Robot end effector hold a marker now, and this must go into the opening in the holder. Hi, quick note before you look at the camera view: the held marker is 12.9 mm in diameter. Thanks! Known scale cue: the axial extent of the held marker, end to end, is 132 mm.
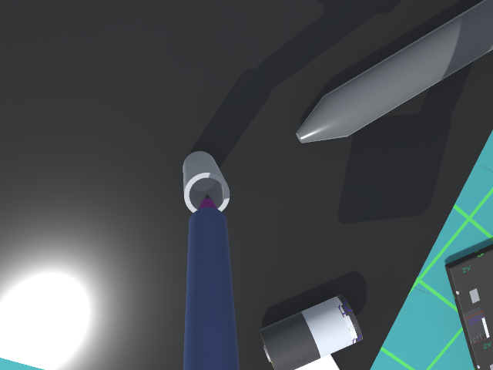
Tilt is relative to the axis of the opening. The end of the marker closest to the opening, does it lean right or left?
It leans right.
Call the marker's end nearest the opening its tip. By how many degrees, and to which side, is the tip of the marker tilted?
2.9° to the right
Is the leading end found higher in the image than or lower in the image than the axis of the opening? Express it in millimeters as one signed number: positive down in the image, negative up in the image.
0.0
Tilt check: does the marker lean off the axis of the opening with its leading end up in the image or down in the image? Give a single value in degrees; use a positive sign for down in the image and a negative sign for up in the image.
-19.8
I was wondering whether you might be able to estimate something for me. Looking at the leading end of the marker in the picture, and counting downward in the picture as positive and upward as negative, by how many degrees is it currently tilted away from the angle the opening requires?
-19.8°
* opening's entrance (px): [207, 195]
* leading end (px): [207, 196]
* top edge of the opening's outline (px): [206, 177]
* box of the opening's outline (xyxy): [189, 177, 224, 212]
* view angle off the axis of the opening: 13.6°
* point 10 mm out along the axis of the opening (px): [208, 201]
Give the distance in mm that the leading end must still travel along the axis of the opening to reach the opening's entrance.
Hard to tell from nearly end-on: probably 0 to 6 mm. A side view would help.
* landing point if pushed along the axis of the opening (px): [207, 195]
